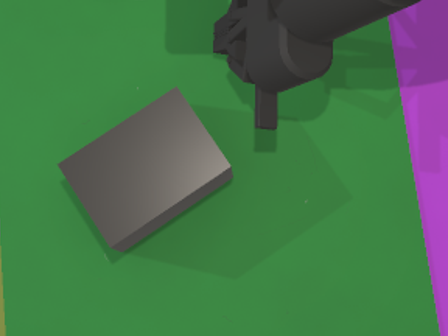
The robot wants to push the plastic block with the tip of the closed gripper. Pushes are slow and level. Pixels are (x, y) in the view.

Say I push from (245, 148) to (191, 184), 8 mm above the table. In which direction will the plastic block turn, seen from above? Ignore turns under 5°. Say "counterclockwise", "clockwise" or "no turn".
clockwise
